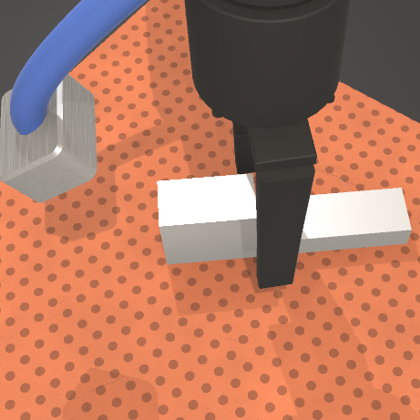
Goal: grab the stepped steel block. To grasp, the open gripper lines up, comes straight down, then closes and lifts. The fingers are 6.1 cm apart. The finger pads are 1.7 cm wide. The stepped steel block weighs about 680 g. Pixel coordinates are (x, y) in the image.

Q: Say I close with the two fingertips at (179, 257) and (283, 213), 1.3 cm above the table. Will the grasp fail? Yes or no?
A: Yes
